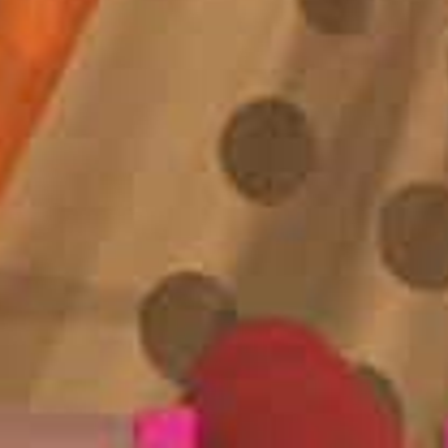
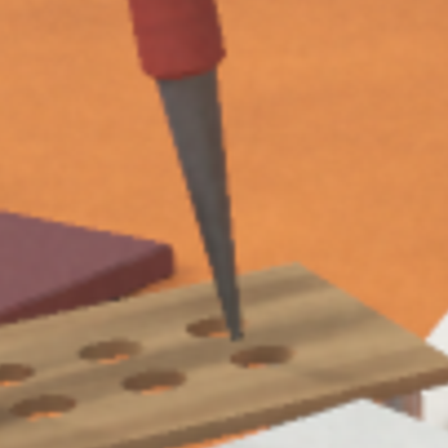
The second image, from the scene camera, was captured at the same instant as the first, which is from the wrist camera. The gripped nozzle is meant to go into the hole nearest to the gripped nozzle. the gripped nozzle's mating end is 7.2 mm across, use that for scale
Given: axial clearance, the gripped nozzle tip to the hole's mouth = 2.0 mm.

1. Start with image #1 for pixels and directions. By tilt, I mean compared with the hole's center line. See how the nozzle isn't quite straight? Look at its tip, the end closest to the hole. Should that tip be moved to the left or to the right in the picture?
Right
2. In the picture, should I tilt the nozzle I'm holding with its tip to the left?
No
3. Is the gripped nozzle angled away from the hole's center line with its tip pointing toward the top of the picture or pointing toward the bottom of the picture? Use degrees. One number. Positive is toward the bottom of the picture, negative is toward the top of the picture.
+1
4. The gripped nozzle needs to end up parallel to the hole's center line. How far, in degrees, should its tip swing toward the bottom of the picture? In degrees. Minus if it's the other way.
-1
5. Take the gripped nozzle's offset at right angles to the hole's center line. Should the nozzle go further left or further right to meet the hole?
left
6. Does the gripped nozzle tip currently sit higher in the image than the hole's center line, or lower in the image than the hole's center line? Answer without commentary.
Higher
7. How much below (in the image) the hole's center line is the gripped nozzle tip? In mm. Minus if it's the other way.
-0.9
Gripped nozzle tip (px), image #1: [226, 320]
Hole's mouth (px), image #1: [188, 328]
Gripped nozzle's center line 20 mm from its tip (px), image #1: [248, 372]
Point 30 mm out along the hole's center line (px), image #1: [158, 433]
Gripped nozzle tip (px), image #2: [237, 338]
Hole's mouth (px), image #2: [262, 356]
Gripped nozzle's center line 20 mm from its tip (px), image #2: [204, 171]
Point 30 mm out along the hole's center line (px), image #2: [238, 105]
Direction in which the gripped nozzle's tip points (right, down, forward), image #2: [0.16, 0.96, 0.24]
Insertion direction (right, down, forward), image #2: [0.06, 0.96, 0.27]
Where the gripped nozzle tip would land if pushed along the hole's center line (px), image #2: [238, 355]
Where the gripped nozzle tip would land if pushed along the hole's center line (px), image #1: [226, 314]
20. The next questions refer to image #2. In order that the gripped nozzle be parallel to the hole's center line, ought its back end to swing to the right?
Yes
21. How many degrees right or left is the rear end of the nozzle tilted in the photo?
5° left.
